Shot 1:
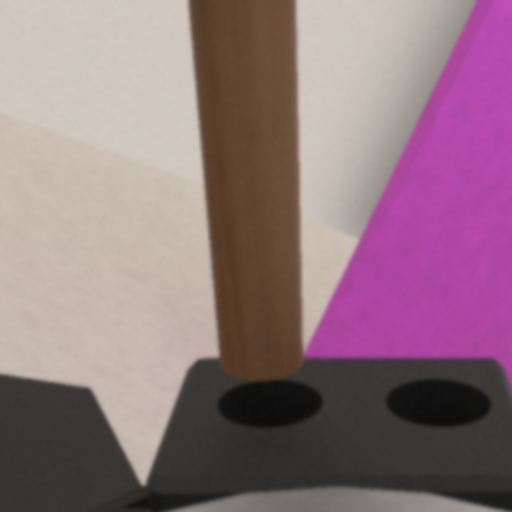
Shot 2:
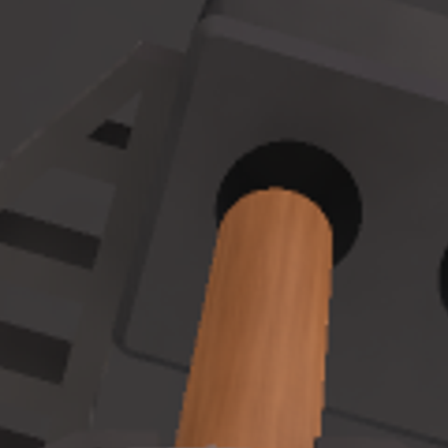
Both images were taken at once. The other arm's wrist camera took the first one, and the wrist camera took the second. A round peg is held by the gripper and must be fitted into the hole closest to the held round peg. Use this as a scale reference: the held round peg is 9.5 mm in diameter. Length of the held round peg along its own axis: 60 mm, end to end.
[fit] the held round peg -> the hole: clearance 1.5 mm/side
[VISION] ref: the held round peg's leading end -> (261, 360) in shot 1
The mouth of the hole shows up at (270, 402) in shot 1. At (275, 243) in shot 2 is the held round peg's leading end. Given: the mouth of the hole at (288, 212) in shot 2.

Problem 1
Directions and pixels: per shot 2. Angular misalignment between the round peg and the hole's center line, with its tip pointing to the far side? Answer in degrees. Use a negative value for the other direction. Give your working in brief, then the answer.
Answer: Tip at (275, 243)
30 mm back along its center line: (251, 419)
If it were straight, that would be at (250, 393)
The difference has a component of 26.1 px to the far side
At about 13.42 px/mm, that's 26.1 / 13.42 = 1.9 mm
Its tail end leans asin(1.9 / 30) = 4° that way, so its tip points to the near side
So: -4

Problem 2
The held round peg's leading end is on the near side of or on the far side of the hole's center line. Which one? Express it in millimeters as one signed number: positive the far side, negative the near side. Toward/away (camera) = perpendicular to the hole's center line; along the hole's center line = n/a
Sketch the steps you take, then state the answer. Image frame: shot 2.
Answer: Shot 2: tip at (275, 243), hole at (288, 212)
Shot 1: tip at (261, 360), hole at (270, 402)
Let g be the gap along the axis, d the offset away from shot 2's camera, and s the offset to the right in shot 2
s ≈ -0.7 mm
In shot 2 it looks 2.6 mm out along the axis: 0.32 g + 0.95 d + 0.01 s = 2.6
In shot 1 it looks 4.8 mm out along the axis: 0.89 g - 0.45 d + 0.01 s = 4.8
Solving: g = 5.8 mm, d = 0.8 mm
So: +0.8
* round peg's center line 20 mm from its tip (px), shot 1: (252, 178)
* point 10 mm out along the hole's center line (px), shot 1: (265, 322)
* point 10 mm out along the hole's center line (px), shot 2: (282, 252)
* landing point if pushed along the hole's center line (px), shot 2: (279, 220)
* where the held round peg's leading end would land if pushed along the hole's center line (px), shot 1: (264, 405)

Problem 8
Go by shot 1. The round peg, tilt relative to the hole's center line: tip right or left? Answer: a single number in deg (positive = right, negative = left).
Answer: -1

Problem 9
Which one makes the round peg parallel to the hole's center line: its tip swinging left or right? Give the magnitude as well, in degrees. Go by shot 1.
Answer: 1 degree right
